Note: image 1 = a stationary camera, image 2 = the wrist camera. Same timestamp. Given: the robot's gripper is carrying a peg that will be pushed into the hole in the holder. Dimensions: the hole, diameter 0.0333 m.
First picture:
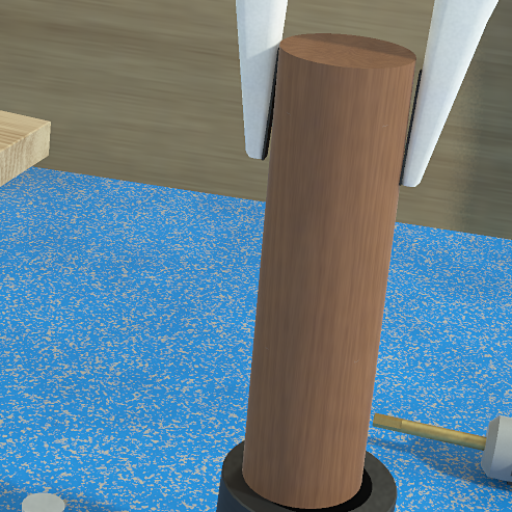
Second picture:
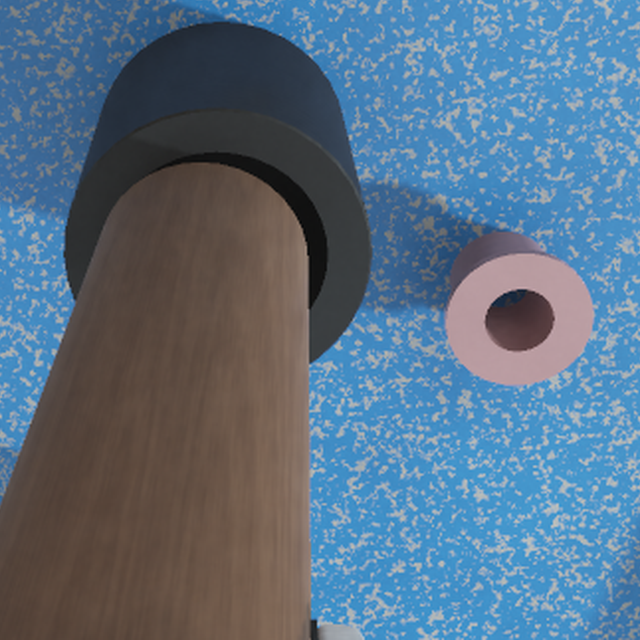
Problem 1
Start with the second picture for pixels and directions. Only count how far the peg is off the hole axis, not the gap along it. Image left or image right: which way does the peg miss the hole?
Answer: Image left
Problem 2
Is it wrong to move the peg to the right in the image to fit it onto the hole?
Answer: No
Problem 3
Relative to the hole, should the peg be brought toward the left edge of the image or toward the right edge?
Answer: It should be brought toward the right edge.
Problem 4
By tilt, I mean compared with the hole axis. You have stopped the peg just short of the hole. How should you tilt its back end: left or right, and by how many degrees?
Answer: Right, 3°
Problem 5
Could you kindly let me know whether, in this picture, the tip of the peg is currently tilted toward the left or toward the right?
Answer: The tip is tilted toward the right.
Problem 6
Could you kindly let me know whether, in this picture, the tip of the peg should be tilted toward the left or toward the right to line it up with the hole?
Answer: The tip should be tilted toward the left.
